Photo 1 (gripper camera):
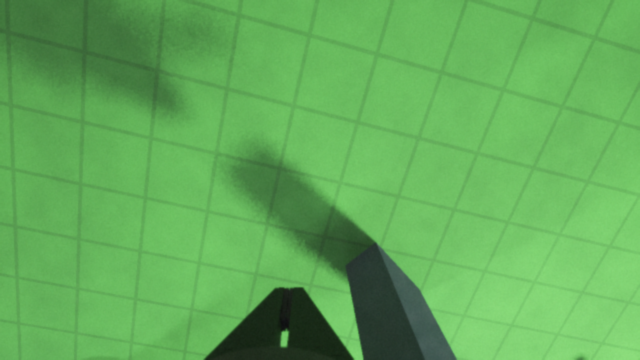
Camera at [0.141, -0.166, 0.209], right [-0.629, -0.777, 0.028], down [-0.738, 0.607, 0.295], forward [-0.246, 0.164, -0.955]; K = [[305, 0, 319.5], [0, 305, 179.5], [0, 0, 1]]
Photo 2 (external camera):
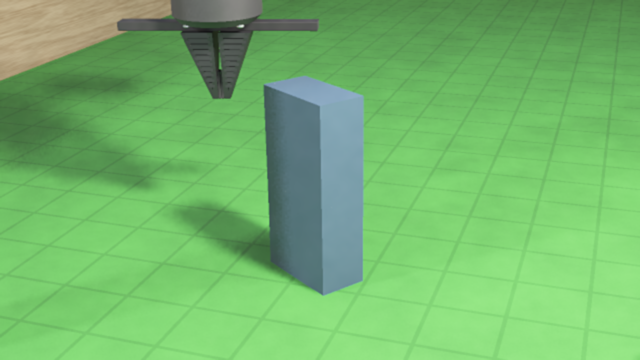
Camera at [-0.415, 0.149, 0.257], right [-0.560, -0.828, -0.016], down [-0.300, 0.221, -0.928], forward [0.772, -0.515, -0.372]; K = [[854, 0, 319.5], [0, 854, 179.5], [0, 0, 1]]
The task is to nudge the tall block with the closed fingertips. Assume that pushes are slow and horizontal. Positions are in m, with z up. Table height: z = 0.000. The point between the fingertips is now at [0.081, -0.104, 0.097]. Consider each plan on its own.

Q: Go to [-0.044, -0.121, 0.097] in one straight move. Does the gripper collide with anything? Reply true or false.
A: true

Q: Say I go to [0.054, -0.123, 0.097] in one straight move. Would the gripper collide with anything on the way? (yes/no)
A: no
